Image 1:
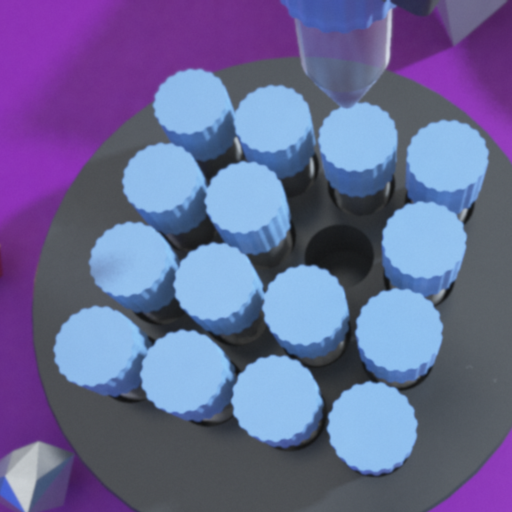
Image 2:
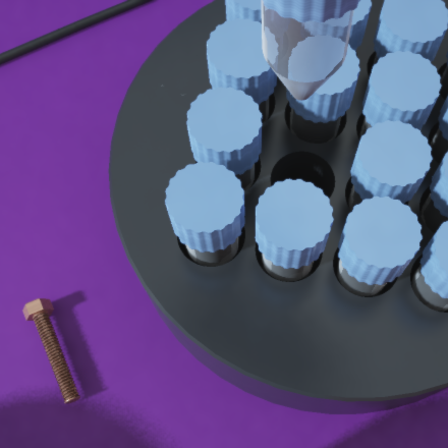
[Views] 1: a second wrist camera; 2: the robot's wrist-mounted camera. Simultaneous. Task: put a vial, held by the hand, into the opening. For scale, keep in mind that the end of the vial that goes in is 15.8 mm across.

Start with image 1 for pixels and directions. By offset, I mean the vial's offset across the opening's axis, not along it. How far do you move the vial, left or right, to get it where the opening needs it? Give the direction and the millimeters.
7 mm left
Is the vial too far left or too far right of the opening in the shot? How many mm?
Right, 7 mm
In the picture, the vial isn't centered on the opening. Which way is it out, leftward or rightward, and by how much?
Rightward, 7 mm
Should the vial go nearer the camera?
Yes
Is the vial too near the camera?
No
